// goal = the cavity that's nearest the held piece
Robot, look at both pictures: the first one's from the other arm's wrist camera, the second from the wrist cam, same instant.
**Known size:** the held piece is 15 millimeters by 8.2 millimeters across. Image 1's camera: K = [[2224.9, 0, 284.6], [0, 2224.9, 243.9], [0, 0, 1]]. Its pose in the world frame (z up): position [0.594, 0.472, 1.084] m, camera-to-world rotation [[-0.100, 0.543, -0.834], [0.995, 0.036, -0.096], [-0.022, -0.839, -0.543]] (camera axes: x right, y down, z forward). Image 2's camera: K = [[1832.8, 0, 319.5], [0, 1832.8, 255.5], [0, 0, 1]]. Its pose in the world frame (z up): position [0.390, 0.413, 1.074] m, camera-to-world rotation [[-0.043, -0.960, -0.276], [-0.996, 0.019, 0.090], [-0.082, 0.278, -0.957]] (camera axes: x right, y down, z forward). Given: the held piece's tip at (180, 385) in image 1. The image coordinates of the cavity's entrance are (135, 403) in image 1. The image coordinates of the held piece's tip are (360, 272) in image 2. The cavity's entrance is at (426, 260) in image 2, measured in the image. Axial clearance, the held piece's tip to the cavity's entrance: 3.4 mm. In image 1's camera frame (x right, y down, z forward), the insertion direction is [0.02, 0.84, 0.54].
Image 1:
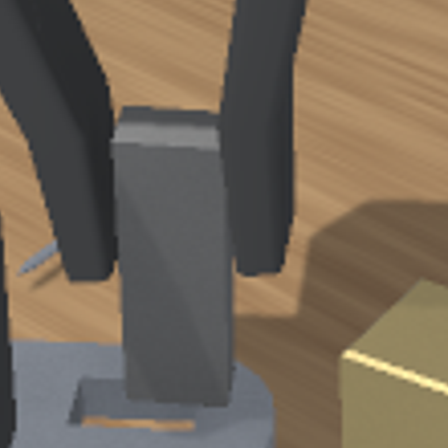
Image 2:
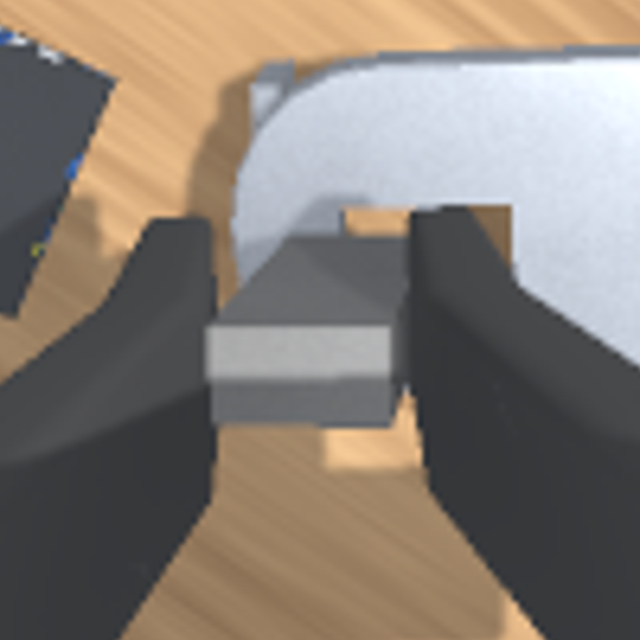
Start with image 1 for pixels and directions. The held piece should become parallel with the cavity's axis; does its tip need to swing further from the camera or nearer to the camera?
Nearer
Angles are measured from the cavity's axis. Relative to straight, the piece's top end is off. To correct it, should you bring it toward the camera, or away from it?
away
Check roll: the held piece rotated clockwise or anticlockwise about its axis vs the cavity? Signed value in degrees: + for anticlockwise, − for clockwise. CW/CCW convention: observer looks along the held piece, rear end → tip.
-1
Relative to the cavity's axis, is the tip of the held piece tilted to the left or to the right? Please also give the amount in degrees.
1° left
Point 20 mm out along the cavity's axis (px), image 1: (127, 291)
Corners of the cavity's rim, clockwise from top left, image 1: (80, 377), (202, 382), (192, 430), (66, 424)
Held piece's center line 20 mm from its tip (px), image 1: (177, 282)
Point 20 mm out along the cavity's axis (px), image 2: (421, 318)
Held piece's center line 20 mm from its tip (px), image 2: (338, 310)
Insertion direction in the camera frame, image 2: [0.08, -0.28, 0.96]
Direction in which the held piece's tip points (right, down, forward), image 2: [0.13, -0.17, 0.98]
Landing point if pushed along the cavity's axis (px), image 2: (362, 263)
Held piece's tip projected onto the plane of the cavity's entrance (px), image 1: (182, 404)
